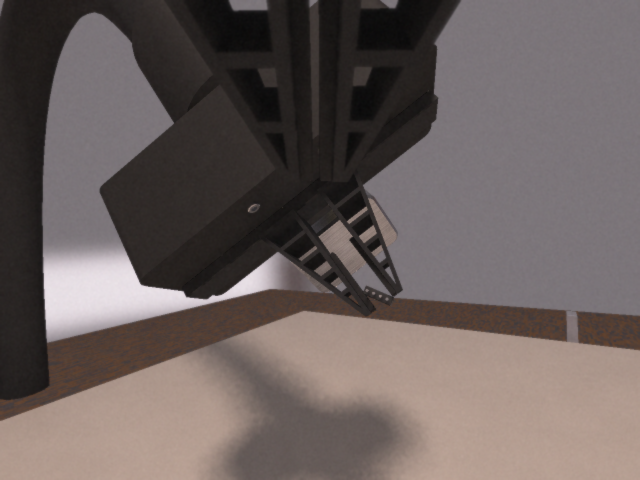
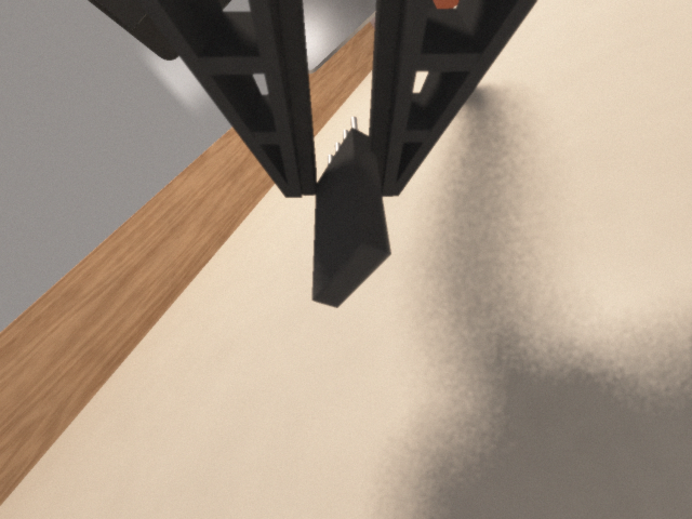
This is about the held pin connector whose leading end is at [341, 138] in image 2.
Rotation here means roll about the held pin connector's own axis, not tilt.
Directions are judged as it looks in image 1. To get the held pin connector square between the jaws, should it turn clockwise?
yes
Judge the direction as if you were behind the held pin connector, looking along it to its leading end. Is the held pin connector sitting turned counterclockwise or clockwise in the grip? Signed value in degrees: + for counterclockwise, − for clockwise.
-30
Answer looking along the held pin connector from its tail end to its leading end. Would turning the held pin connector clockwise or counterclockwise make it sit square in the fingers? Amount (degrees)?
30° counterclockwise
